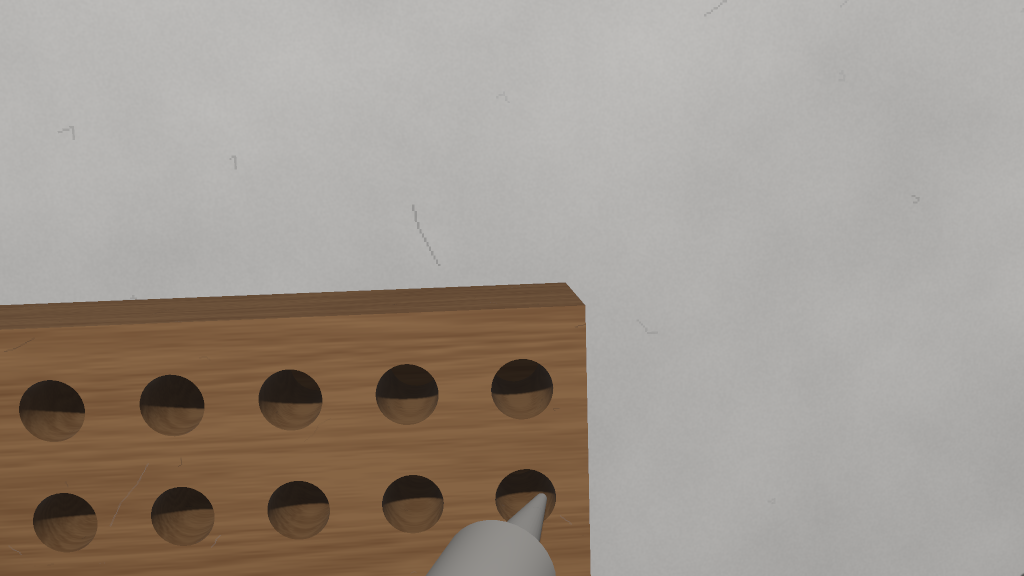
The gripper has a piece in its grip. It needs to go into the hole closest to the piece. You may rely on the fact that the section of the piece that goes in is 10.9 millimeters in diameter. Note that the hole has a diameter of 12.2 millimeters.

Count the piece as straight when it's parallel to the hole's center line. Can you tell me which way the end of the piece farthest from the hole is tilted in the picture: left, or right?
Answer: Left
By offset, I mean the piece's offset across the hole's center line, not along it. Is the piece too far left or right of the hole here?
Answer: right
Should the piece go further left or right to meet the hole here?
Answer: left
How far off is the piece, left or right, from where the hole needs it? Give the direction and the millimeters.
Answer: 3 mm right
